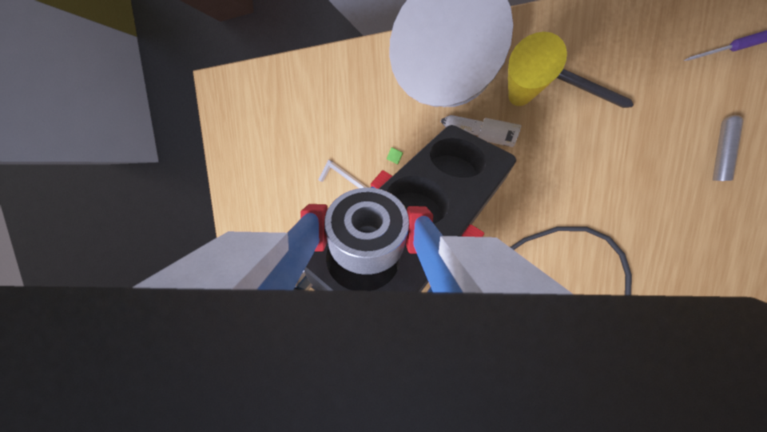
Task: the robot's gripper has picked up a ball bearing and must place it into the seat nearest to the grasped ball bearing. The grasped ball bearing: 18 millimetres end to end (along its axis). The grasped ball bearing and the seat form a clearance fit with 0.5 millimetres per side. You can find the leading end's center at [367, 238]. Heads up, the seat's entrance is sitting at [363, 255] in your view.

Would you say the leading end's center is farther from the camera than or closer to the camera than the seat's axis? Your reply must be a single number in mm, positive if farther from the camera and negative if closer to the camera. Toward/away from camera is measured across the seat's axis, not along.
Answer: 4.2

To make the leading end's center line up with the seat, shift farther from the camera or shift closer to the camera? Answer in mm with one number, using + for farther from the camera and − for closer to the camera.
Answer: -4.2
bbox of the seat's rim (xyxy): [326, 224, 400, 291]
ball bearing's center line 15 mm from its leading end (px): [367, 222]
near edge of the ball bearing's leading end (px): [367, 274]
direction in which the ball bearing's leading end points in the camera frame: [-0.05, 0.56, 0.83]
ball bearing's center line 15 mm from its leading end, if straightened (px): [367, 222]
